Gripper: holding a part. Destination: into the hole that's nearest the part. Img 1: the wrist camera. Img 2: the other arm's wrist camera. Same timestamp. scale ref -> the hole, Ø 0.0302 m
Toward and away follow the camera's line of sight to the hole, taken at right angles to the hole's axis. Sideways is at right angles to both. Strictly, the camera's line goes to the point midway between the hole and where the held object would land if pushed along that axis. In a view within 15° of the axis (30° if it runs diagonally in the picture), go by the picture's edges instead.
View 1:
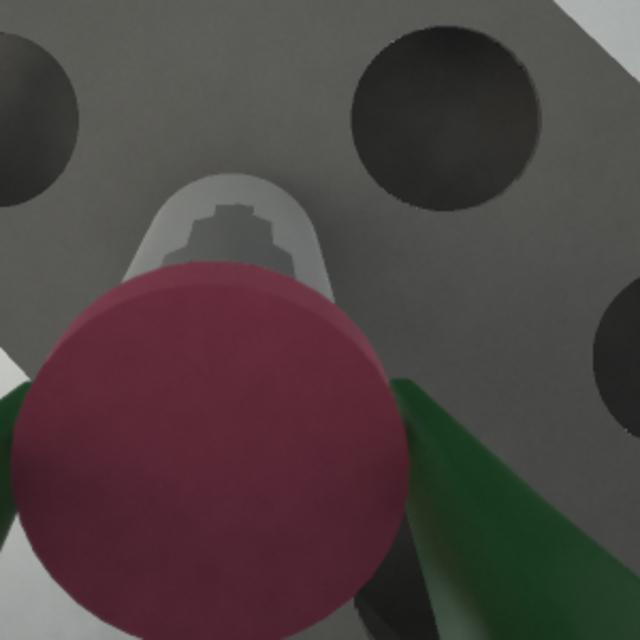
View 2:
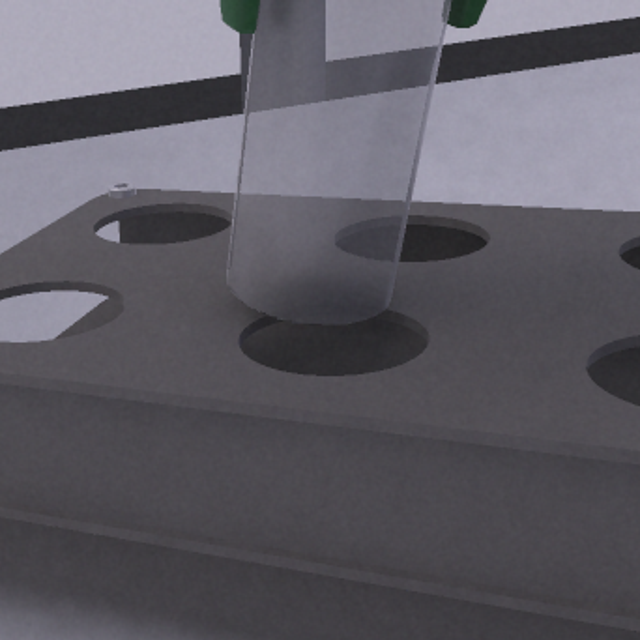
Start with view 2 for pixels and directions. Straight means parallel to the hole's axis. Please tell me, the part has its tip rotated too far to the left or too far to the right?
Too far to the left.

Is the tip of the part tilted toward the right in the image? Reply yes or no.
no
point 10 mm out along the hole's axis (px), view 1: (203, 367)
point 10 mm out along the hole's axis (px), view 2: (332, 277)
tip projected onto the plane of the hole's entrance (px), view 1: (233, 254)

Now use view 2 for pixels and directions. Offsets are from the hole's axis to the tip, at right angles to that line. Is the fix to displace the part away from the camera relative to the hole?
No

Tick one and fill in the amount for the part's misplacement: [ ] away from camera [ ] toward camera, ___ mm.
Away from camera, 15 mm
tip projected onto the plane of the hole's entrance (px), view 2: (307, 304)
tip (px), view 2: (307, 291)
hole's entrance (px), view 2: (332, 337)

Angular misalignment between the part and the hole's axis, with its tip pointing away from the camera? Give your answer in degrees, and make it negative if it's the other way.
5.2

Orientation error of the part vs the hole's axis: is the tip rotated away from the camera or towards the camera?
away
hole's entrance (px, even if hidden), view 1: (212, 347)
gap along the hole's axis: 2 mm
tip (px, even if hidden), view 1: (232, 257)

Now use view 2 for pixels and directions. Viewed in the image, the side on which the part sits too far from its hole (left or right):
Left
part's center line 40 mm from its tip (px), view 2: (344, 50)
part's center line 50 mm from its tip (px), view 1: (214, 427)

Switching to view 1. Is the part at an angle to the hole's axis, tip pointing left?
yes

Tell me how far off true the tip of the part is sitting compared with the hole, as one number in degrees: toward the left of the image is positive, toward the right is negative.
8.8°
